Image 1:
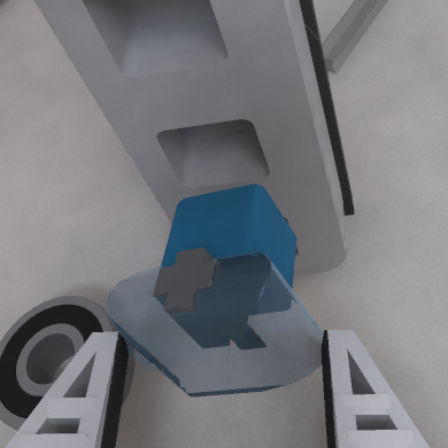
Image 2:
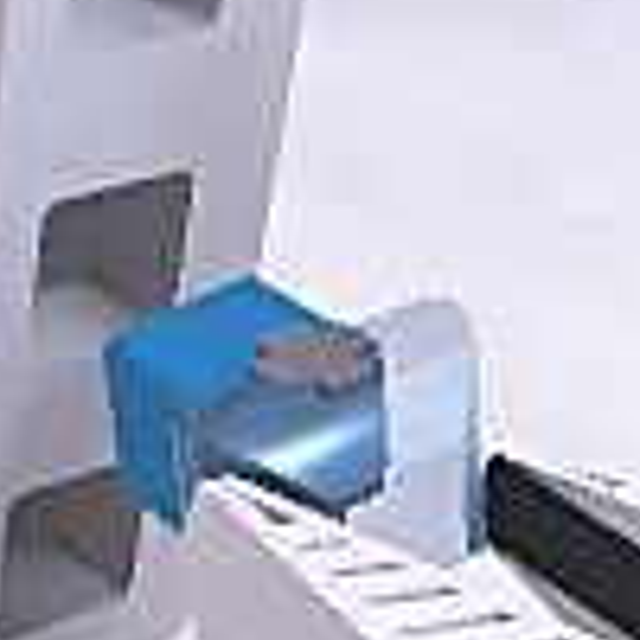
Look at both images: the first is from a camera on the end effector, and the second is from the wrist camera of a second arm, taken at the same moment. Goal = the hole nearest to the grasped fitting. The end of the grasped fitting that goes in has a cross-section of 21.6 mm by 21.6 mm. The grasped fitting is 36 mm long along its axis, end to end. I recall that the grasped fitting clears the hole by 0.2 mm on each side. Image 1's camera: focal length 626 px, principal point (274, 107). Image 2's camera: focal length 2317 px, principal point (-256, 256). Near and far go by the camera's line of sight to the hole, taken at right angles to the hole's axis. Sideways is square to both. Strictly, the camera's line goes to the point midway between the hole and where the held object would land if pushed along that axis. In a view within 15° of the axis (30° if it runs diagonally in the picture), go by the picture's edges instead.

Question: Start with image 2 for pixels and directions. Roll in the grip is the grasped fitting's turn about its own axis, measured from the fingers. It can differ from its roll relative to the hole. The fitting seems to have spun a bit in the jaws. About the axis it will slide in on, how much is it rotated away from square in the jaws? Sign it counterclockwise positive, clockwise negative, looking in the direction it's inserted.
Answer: 24.1°
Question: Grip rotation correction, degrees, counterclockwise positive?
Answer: -24.1°
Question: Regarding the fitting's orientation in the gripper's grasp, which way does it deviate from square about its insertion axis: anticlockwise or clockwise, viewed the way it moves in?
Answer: Anticlockwise
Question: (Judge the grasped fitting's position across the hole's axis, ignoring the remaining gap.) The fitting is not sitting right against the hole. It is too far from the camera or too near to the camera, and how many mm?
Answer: Too far from the camera, by 8.6 mm.
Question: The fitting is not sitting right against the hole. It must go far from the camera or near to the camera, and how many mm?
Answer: Near to the camera, by 8.6 mm.
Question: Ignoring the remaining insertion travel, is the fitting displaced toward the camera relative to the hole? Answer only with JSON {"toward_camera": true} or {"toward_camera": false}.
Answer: {"toward_camera": false}
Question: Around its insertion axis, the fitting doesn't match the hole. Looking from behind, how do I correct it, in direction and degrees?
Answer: Clockwise by 12.0°
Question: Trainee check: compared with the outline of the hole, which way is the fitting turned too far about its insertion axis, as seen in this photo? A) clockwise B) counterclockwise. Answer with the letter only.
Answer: B
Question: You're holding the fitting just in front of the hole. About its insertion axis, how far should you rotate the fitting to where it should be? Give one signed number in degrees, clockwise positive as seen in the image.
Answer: +12.0°
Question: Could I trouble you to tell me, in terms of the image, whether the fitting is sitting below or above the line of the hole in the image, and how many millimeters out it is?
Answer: Below, 5.5 mm
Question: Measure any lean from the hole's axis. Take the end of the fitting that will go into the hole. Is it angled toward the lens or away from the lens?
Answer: Away from the lens
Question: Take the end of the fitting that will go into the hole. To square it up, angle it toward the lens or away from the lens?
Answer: Toward the lens
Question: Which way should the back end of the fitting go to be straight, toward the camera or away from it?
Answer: Away from the camera, by 7.7°.
